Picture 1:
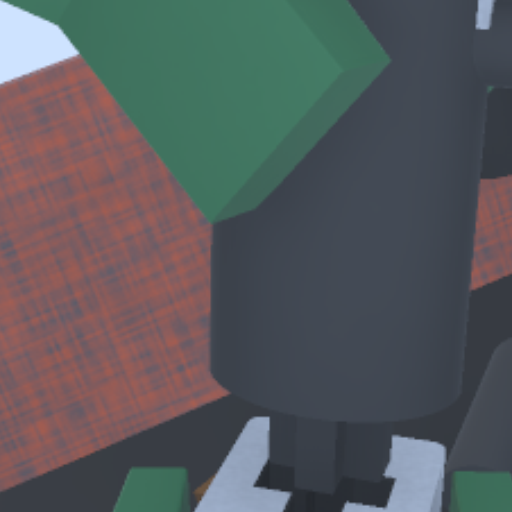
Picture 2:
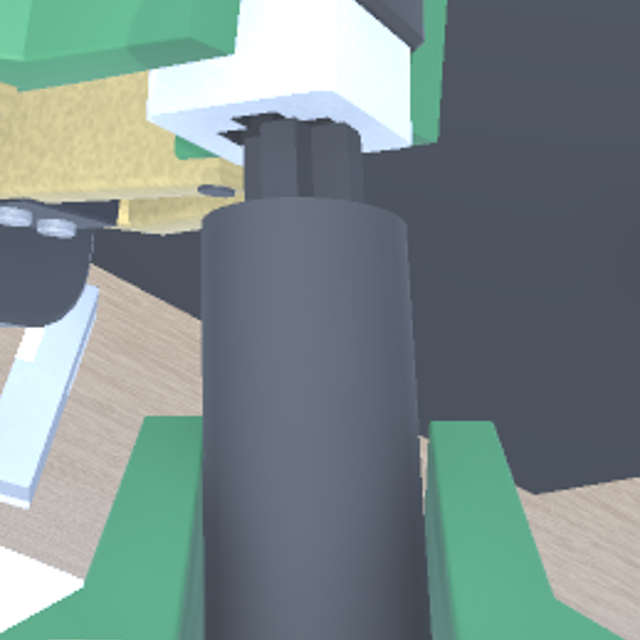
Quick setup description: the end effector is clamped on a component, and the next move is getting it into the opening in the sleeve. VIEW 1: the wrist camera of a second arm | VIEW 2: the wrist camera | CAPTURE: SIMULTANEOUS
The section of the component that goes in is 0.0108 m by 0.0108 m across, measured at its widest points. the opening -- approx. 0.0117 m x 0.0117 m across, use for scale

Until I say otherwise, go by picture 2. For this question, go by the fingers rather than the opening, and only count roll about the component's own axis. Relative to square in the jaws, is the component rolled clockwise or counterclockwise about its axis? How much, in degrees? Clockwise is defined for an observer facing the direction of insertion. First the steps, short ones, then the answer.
Across its tip, its midline runs from (253, 143) to (350, 126)
Square in the fingers, that would run from (248, 136) to (355, 132)
So it's rolled about 24° counterclockwise
So: 24 degrees counterclockwise

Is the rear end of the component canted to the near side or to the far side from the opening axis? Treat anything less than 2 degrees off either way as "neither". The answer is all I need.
neither

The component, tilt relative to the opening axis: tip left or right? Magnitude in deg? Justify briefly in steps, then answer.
Tip at (301, 134)
30 mm back along its center line: (313, 458)
If it were straight, that would be at (297, 458)
The difference has a component of 15.6 px right
At about 11.36 px/mm, that's 15.6 / 11.36 = 1.4 mm
Its rear end leans asin(1.4 / 30) = 3° that way, so its tip points left
So: 3 degrees left

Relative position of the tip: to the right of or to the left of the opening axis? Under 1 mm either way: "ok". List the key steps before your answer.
Tip at (301, 134), opening at (282, 132)
Gap along the axis ≈ 0.6 mm
Pushed straight in, it lands at (301, 129)
Its miss has a component of 19.2 px right
Scale that way ≈ 10.39 px/mm
Offset = 19.2 / 10.39 = 1.8 mm
So: right

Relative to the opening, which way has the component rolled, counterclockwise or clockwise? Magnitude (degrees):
2 degrees clockwise

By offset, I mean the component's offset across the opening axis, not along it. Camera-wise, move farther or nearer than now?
Farther
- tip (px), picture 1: (329, 464)
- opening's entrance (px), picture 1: (325, 482)
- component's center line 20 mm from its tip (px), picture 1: (340, 260)
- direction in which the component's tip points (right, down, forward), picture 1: [-0.04, 0.95, 0.31]
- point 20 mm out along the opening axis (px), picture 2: (278, 339)
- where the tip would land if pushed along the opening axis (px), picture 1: (329, 469)

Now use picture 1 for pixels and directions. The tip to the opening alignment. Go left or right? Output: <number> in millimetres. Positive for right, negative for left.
-0.3

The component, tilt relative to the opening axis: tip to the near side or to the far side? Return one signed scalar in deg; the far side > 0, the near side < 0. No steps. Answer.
-3
